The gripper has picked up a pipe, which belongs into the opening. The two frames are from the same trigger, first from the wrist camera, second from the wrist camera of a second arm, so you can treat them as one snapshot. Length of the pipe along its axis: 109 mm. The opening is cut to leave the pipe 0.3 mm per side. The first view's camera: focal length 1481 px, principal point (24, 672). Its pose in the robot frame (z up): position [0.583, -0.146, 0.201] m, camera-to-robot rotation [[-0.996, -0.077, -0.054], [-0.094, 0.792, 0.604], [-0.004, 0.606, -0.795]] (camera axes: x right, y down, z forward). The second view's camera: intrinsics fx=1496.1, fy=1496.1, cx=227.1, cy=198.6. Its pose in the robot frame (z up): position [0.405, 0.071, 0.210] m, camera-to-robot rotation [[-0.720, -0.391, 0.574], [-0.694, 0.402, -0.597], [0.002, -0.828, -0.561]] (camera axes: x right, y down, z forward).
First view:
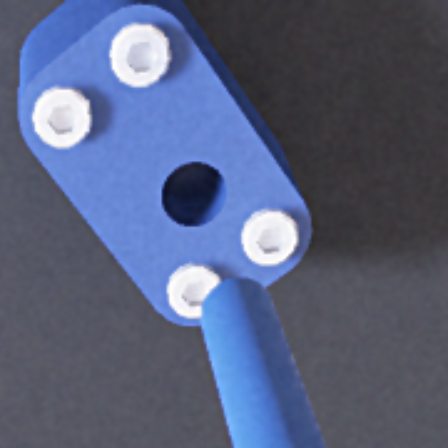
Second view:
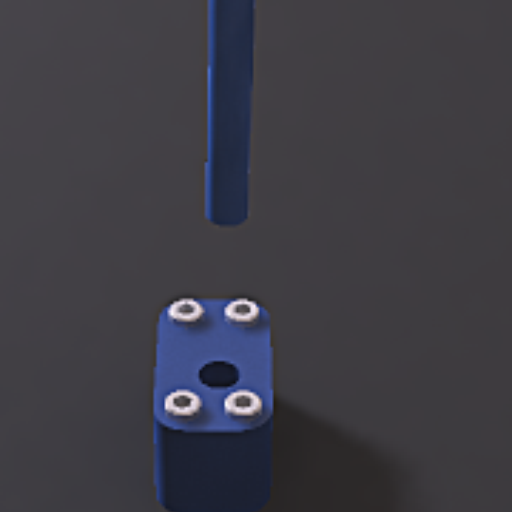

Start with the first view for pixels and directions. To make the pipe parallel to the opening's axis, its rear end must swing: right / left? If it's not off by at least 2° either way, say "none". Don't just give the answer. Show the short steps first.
Tip at (236, 312)
20 mm back along its center line: (264, 401)
If it were straight, that would be at (260, 402)
The difference has a component of 4.5 px right
At about 11.23 px/mm, that's 4.5 / 11.23 = 0.4 mm
Its rear end leans asin(0.4 / 20) = 1° that way, so its tip points left
Final answer: none
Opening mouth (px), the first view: (193, 194)
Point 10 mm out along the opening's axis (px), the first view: (201, 224)
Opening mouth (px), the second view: (219, 374)
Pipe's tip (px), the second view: (227, 214)
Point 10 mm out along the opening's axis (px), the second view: (219, 334)
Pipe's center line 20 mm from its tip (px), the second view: (229, 117)
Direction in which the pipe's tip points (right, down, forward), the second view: [-0.02, 0.82, 0.57]
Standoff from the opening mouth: 37.1 mm
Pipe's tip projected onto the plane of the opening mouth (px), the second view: (226, 374)
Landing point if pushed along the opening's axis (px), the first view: (202, 186)
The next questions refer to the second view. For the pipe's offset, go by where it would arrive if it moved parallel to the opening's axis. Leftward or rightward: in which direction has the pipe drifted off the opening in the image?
Rightward
